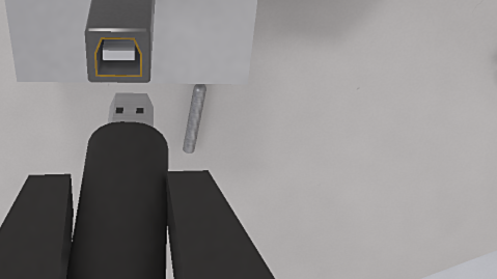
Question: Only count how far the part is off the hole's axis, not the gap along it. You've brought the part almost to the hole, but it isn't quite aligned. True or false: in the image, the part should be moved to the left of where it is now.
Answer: True
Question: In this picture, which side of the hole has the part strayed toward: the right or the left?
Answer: It has strayed toward the right.
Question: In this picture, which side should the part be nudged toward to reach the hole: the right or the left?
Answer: It should be nudged toward the left.
